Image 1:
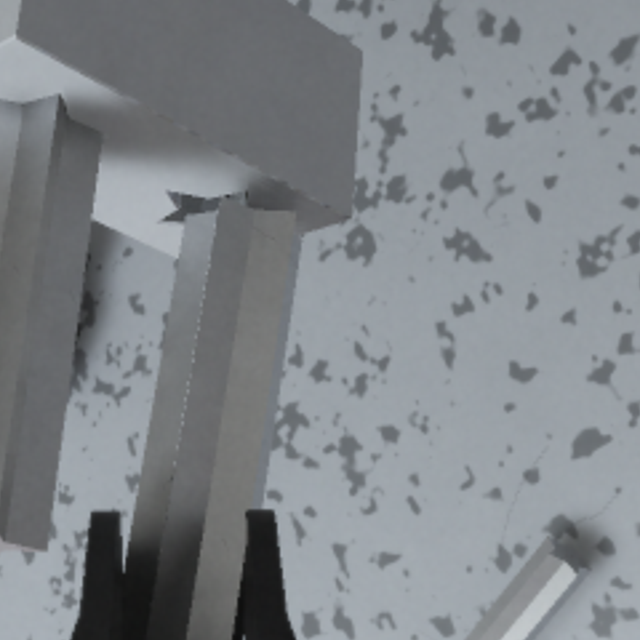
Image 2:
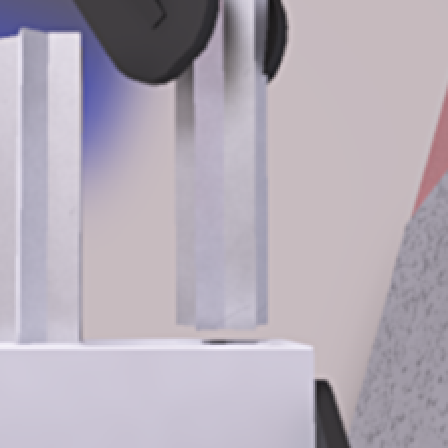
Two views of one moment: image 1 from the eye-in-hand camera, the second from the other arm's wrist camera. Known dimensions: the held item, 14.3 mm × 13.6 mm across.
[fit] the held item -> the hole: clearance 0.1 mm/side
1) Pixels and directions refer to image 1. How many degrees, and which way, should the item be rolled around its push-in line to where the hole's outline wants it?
20° counterclockwise.
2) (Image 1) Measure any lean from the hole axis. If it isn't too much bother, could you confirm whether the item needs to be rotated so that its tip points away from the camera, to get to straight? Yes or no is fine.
Yes
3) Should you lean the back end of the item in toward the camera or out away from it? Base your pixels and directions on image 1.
toward
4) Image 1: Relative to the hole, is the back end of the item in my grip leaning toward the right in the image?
No
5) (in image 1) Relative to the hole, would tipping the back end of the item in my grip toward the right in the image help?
Yes
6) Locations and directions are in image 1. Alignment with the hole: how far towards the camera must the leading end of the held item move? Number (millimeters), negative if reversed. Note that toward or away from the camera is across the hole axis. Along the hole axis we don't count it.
-4.2
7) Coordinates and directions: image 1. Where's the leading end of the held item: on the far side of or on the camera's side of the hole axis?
camera's side
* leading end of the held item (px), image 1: (248, 221)
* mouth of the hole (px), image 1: (215, 215)
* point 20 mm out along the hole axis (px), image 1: (199, 371)
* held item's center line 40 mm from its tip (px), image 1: (193, 558)
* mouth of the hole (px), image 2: (226, 342)
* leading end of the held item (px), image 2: (223, 326)
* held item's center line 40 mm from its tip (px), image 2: (221, 67)
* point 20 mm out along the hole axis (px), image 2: (225, 209)
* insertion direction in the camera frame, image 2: [0.00, 1.00, -0.08]
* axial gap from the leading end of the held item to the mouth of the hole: 2.3 mm
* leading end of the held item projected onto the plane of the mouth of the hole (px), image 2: (223, 341)
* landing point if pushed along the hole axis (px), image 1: (249, 203)
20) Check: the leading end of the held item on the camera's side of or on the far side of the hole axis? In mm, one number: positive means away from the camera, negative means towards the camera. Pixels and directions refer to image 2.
5.8
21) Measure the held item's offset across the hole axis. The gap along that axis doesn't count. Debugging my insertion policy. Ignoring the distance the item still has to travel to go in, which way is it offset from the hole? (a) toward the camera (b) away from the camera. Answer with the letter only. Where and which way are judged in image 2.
b
